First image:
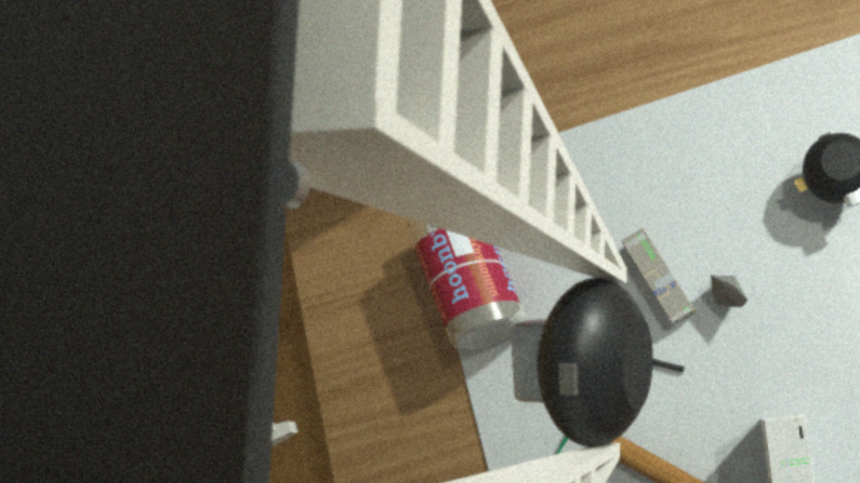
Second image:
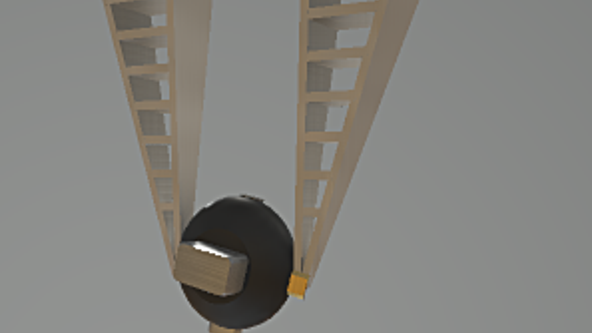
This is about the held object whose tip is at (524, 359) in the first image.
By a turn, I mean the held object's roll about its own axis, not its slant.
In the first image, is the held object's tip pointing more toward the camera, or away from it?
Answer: away
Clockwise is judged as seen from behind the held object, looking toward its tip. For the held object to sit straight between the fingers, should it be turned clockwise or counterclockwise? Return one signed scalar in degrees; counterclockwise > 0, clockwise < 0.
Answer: -11.0
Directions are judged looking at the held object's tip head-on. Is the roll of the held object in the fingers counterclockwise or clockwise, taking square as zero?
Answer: clockwise
